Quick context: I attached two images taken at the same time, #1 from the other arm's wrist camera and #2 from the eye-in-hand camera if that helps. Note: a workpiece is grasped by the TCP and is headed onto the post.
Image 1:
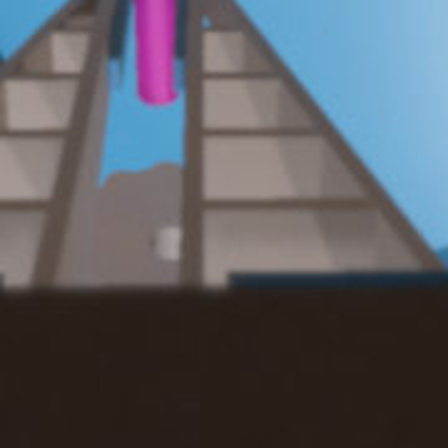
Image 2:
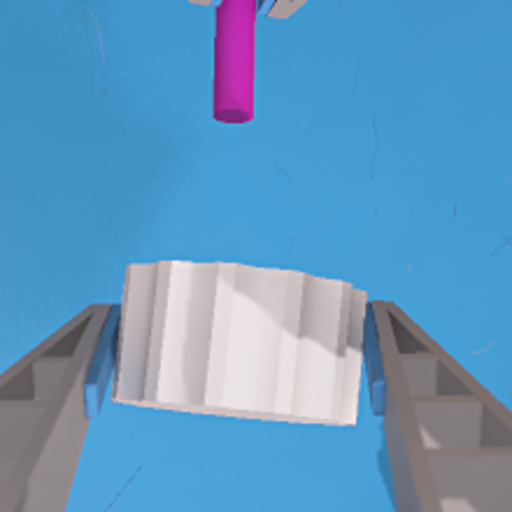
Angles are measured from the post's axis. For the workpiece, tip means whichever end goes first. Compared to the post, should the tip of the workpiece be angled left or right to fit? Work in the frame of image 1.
Left.
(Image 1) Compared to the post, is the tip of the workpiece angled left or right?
Right.
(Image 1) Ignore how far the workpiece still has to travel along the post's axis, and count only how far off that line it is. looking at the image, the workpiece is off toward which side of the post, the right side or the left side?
the right side
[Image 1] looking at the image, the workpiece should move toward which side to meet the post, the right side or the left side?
the left side
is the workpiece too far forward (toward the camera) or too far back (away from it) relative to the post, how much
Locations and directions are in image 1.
too far forward, 3.1 mm
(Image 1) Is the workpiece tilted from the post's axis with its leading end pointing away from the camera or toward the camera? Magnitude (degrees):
Toward, 6 degrees
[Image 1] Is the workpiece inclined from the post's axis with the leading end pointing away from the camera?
No
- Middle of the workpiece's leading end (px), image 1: (171, 243)
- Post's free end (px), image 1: (158, 93)
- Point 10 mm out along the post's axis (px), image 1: (159, 150)
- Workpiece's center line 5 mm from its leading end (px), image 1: (170, 265)
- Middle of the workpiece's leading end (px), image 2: (246, 282)
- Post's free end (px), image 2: (232, 116)
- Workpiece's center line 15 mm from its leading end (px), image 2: (234, 392)
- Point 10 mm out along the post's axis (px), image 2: (231, 183)
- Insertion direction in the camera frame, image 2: [0.01, -0.98, 0.22]
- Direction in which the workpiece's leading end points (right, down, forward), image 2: [0.10, -0.99, 0.14]
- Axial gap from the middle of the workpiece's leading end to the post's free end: 24.9 mm
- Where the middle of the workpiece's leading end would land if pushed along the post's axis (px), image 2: (249, 111)
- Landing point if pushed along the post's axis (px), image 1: (168, 106)
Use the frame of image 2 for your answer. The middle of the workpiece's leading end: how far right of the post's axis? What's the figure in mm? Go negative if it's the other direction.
2.4
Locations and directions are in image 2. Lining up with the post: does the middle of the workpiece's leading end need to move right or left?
Left
